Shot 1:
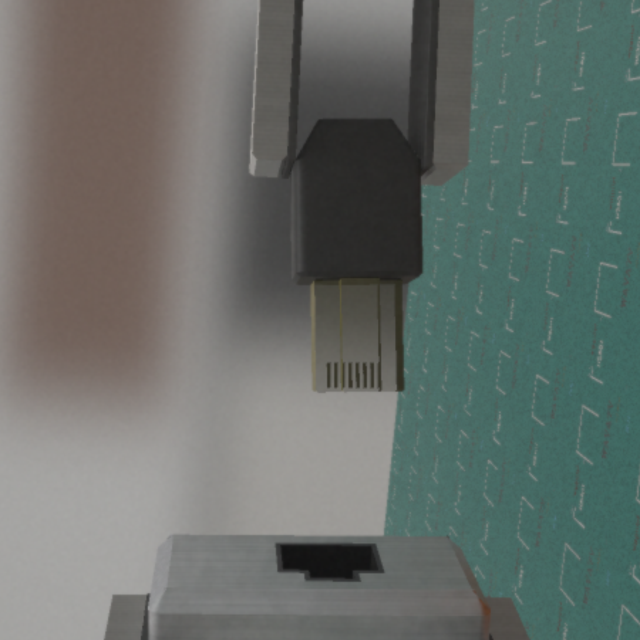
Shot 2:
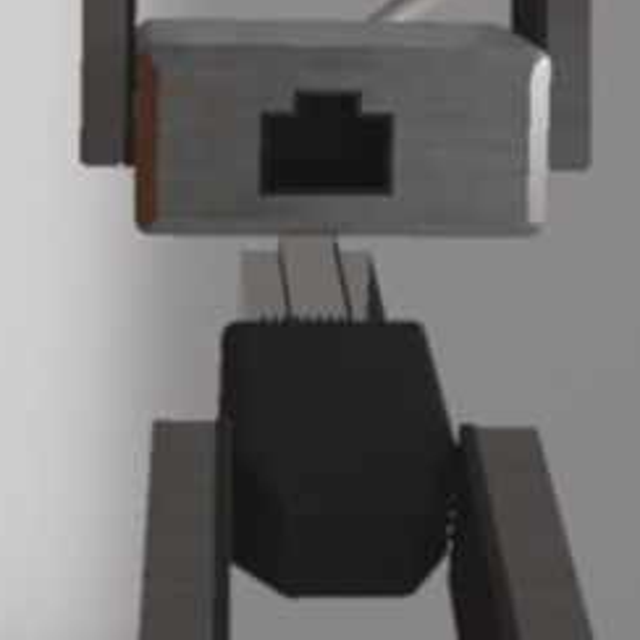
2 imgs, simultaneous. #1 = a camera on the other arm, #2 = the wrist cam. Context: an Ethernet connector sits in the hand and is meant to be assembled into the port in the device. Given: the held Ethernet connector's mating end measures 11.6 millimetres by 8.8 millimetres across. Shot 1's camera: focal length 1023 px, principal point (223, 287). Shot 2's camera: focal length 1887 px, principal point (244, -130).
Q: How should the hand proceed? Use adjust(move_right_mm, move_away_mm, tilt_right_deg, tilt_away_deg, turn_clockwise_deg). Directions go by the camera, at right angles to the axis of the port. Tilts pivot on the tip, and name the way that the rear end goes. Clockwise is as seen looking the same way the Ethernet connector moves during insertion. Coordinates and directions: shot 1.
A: adjust(-3.2, -7.9, 2, -17, 0)
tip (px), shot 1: (357, 391)
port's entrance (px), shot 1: (328, 557)
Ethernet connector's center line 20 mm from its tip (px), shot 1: (354, 244)
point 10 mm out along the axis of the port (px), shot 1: (330, 485)
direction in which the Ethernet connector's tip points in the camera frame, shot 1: [0.00, 1.00, -0.10]
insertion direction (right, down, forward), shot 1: [0.00, 0.98, 0.20]
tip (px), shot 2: (303, 280)
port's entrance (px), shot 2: (326, 153)
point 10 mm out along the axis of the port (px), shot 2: (337, 174)
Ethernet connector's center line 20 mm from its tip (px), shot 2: (326, 416)
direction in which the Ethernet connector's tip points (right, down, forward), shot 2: [-0.06, -0.34, 0.94]
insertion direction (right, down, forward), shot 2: [-0.06, -0.05, 1.00]
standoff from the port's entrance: 20 mm
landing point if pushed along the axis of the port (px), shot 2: (284, 227)
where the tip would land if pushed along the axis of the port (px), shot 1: (352, 533)
